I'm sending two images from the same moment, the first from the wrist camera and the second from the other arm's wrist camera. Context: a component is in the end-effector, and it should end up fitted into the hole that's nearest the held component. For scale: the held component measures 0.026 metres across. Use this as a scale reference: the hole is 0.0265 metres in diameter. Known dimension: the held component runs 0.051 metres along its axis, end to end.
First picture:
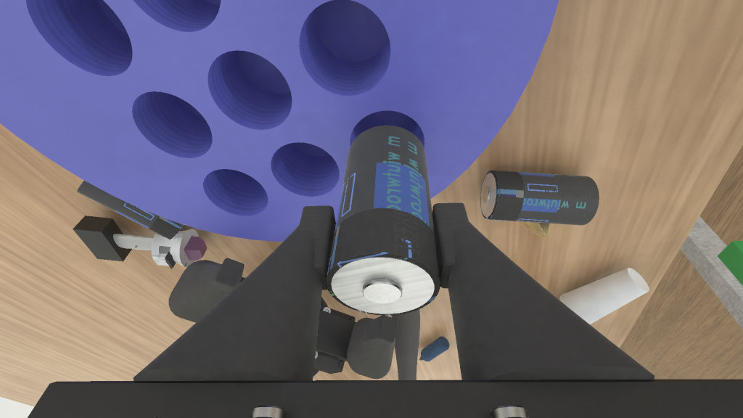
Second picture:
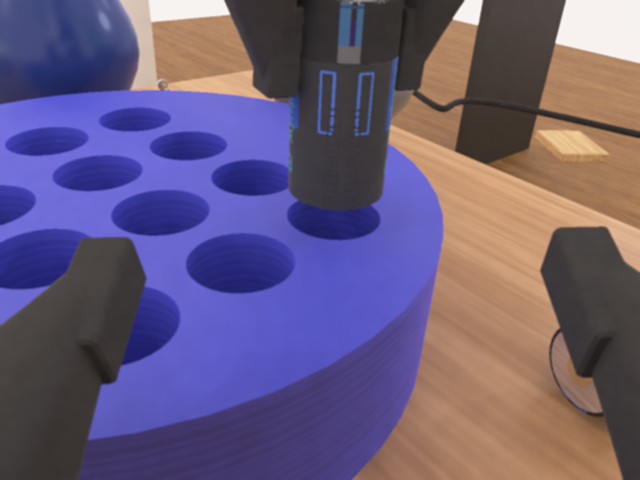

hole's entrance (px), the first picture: (387, 144)
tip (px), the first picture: (386, 159)
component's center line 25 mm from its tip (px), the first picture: (384, 211)
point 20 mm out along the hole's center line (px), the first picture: (386, 181)
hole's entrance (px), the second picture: (333, 215)
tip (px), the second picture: (335, 188)
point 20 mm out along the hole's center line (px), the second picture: (338, 149)
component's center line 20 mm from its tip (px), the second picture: (340, 118)
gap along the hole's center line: 8.4 mm
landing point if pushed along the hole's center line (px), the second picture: (333, 215)
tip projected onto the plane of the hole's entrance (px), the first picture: (387, 144)
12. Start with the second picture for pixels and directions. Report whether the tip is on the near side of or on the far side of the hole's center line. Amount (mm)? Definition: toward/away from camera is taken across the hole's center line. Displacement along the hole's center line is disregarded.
0.0 mm
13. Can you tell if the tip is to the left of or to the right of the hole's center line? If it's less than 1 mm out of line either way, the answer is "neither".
neither
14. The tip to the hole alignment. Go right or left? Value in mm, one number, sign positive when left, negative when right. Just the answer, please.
0.0
